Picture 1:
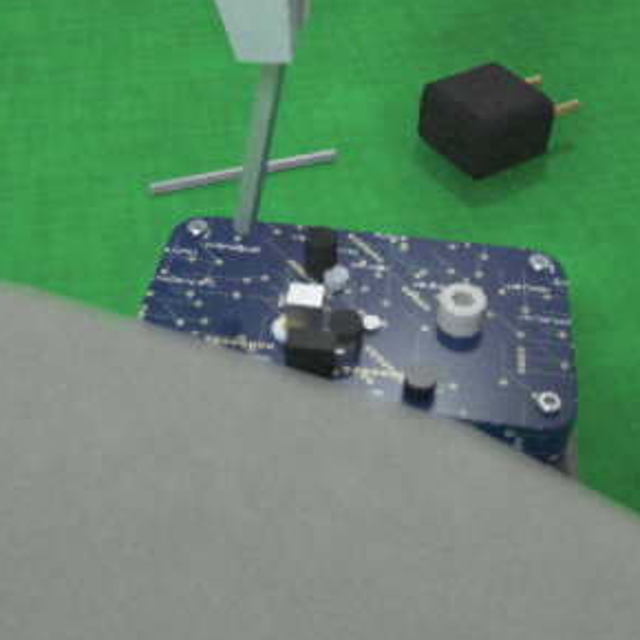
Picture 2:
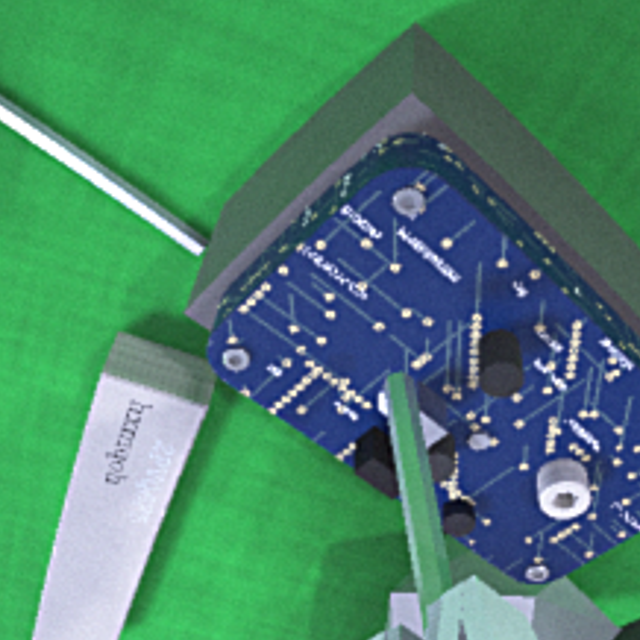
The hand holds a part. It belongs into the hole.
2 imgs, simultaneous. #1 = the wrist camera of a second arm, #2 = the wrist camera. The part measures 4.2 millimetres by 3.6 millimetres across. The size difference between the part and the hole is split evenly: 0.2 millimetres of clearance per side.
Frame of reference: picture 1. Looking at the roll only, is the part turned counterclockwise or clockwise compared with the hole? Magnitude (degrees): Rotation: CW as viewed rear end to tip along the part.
Hard to tell from this view: probably between 21 degrees clockwise and 10 degrees counterclockwise. A closer look or another angle would help.

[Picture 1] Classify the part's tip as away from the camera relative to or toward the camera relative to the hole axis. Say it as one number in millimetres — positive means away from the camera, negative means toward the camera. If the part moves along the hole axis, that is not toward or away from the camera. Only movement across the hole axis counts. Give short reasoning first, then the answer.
Picture 1: tip at (244, 228), hole at (463, 297)
Picture 2: tip at (397, 380), hole at (565, 501)
Let g be the gap along the axis, d the offset away from picture 1's camera, and s the offset to the right in picture 1
s ≈ -41.8 mm
In picture 1 it looks 5.8 mm out along the axis: 0.73 g + 0.68 d + 0.12 s = 5.8
In picture 2 it looks -20.0 mm out along the axis: 0.71 g - 0.42 d + 0.57 s = -20.0
Solving: g = 9.1 mm, d = 6.2 mm
So: +6.2

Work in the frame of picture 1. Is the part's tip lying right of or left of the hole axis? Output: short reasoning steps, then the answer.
Tip at (244, 228), hole at (463, 297)
Gap along the axis ≈ 8.9 mm
Pushed straight in, it lands at (245, 263)
Its miss has a component of 219.2 px left
Scale that way ≈ 5.25 px/mm
Offset = 219.2 / 5.25 = 41.8 mm
So: Left

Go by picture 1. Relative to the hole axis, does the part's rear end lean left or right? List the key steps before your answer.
Tip at (244, 228)
30 mm back along its center line: (268, 92)
If it were straight, that would be at (236, 89)
The difference has a component of 31.4 px right
At about 6.01 px/mm, that's 31.4 / 6.01 = 5.2 mm
Its rear end leans asin(5.2 / 30) = 10° that way, so its tip points left
So: Right
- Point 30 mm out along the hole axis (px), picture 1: (485, 167)
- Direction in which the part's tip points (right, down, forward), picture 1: [-0.20, 0.74, 0.64]
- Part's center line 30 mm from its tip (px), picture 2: (429, 556)
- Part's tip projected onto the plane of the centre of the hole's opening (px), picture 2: (399, 344)
